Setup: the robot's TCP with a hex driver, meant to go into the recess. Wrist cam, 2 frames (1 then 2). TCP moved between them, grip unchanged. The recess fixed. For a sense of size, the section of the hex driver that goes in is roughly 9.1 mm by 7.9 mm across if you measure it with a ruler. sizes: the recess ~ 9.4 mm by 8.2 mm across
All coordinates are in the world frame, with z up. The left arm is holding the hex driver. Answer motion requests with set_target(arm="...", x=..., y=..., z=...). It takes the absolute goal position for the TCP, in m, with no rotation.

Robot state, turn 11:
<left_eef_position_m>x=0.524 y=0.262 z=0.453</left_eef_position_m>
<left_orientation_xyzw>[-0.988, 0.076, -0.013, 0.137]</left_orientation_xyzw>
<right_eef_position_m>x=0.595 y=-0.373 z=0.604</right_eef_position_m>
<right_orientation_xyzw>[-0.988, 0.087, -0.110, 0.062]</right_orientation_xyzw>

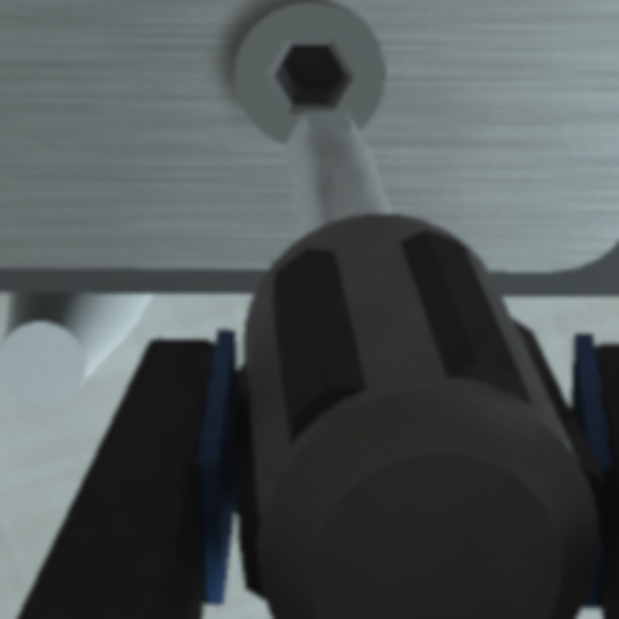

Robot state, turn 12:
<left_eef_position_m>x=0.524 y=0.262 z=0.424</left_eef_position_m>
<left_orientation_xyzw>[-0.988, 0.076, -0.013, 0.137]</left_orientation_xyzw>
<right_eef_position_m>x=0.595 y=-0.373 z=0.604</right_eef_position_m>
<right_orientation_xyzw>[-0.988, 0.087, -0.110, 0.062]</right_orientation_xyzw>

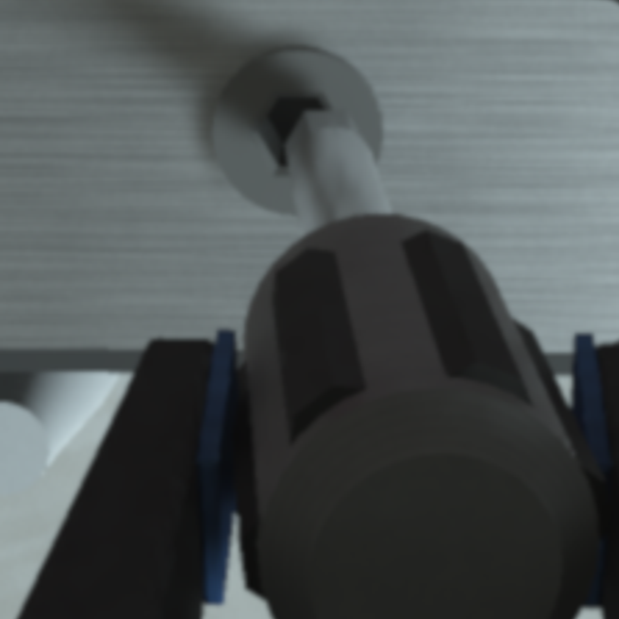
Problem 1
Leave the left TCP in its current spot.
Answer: set_target(arm="left", x=0.524, y=0.262, z=0.424)
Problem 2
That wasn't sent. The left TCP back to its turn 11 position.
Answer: set_target(arm="left", x=0.524, y=0.262, z=0.453)
